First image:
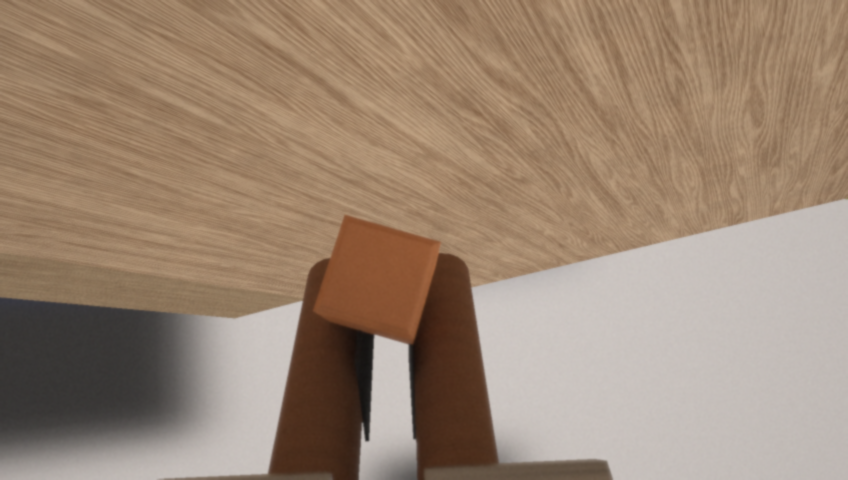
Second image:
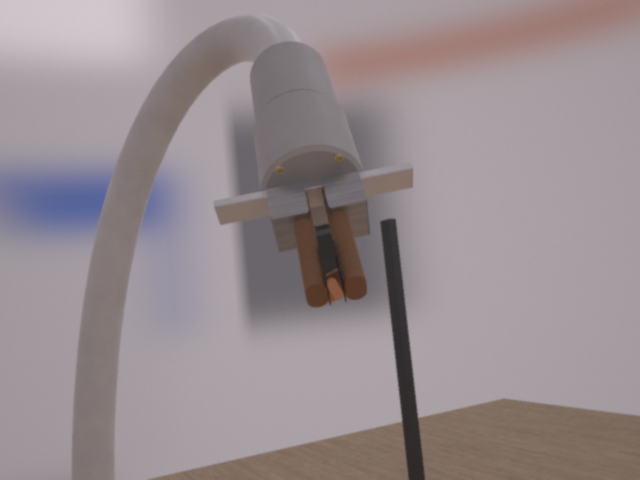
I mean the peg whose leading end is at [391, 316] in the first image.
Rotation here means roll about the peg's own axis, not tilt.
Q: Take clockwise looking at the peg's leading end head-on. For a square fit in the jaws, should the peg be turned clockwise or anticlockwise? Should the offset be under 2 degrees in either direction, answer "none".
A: clockwise

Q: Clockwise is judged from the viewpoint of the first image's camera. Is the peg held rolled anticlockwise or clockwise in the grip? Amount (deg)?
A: clockwise, 18.5 degrees
